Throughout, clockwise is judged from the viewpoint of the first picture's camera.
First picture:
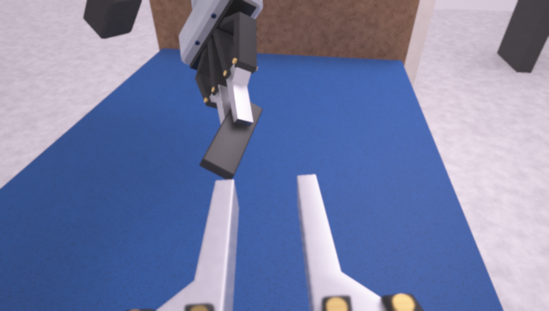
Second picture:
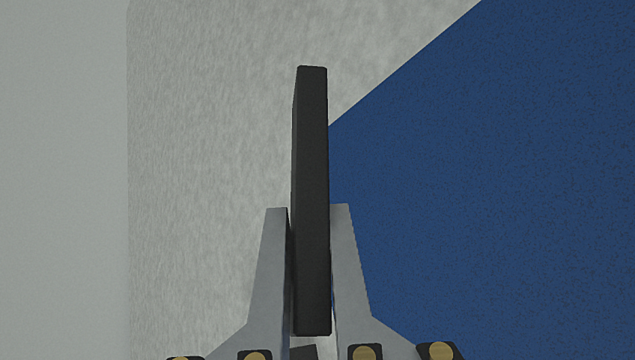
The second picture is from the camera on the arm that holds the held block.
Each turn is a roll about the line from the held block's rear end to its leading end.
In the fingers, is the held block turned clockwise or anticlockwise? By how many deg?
Anticlockwise, 9 deg
